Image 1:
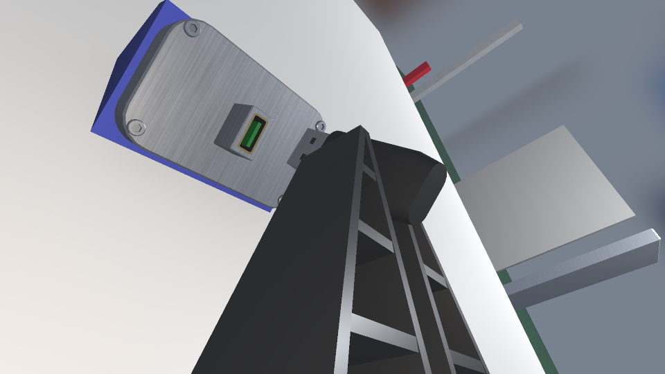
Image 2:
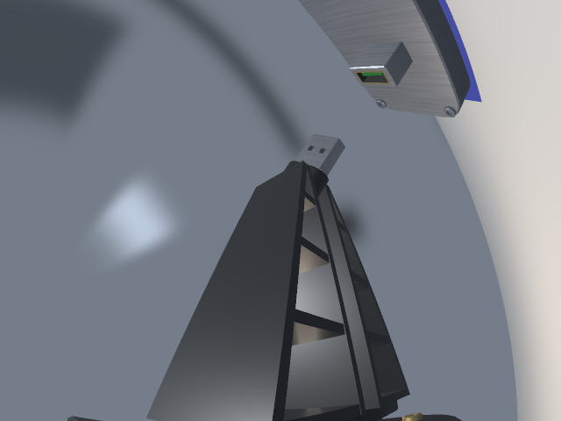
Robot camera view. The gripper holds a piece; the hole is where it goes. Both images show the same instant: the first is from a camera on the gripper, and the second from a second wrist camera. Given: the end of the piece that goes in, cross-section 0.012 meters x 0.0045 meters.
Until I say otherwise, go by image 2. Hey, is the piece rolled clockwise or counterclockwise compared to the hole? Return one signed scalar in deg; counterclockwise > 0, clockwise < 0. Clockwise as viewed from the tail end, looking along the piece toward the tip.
-4
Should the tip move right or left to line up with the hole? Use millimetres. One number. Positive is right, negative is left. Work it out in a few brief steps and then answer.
Tip at (329, 139), hole at (372, 77)
Gap along the axis ≈ 30.0 mm
Pushed straight in, it lands at (373, 76)
Its miss has a component of 0.4 px right
Scale that way ≈ 2.82 px/mm
Offset = 0.4 / 2.82 = 0.1 mm
Answer: -0.1
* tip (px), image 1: (301, 148)
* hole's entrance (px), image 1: (253, 133)
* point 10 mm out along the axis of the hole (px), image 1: (267, 137)
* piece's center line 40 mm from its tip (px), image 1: (408, 187)
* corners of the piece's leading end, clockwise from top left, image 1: (307, 127), (317, 135), (296, 170), (285, 162)
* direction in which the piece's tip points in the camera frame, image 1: [-0.62, -0.28, 0.74]
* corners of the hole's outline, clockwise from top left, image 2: (356, 72), (382, 72), (388, 82), (362, 82)
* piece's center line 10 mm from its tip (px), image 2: (312, 164)
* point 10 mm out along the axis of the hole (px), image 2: (358, 96)
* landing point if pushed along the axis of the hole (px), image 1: (253, 136)
